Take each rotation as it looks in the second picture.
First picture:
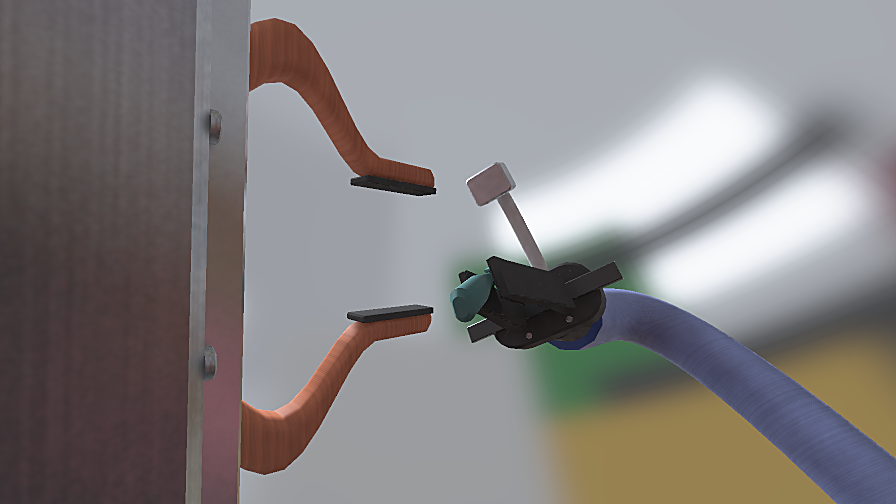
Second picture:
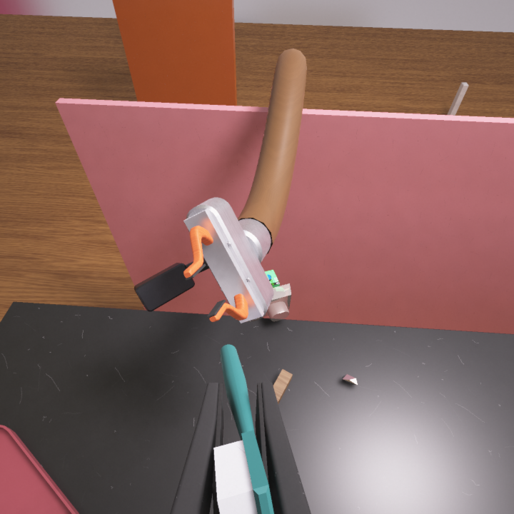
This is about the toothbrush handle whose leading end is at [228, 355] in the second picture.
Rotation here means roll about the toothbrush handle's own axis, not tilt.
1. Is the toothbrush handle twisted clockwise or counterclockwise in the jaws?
Counterclockwise
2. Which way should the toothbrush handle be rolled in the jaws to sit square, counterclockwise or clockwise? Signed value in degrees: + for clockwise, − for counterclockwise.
11
